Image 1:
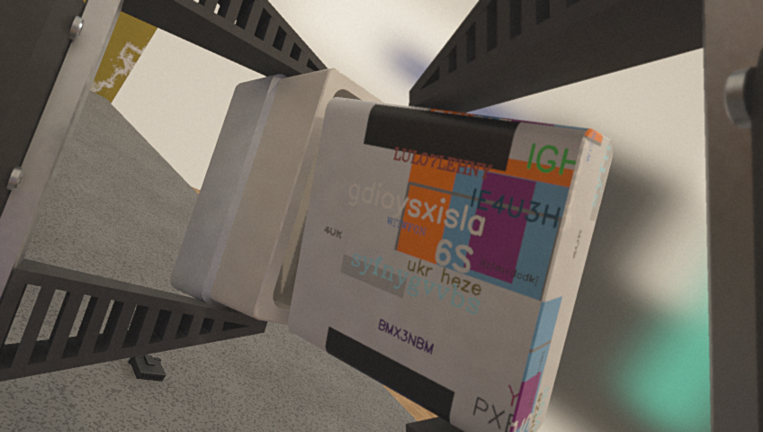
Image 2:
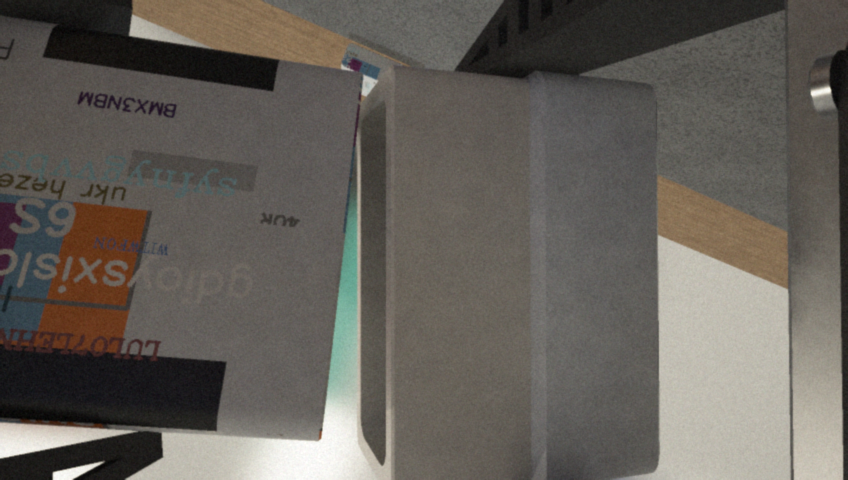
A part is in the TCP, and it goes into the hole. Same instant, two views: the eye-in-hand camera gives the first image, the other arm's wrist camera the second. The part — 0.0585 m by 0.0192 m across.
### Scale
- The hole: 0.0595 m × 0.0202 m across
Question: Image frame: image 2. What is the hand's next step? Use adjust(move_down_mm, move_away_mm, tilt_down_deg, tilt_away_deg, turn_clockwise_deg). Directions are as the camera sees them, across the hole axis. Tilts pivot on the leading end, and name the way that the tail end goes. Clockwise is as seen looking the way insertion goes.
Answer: adjust(4.6, 3.2, 7, -9, 15)
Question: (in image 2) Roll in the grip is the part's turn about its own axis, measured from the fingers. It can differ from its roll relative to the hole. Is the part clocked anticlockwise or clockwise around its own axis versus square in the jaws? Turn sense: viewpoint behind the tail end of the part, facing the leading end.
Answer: anticlockwise
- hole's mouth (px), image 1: (333, 203)
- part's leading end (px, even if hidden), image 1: (333, 218)
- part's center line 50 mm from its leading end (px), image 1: (517, 280)
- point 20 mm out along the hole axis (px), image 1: (386, 208)
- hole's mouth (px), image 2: (372, 278)
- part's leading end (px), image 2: (343, 250)
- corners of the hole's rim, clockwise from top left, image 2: (386, 90), (386, 474), (360, 432), (360, 119)
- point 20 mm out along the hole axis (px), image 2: (250, 280)
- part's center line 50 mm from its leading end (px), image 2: (11, 214)
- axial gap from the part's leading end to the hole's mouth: 5.5 mm
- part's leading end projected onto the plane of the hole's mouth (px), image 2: (376, 250)
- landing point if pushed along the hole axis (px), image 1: (319, 217)
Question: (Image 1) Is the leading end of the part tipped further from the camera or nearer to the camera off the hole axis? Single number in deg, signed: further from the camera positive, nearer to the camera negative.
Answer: -8.0
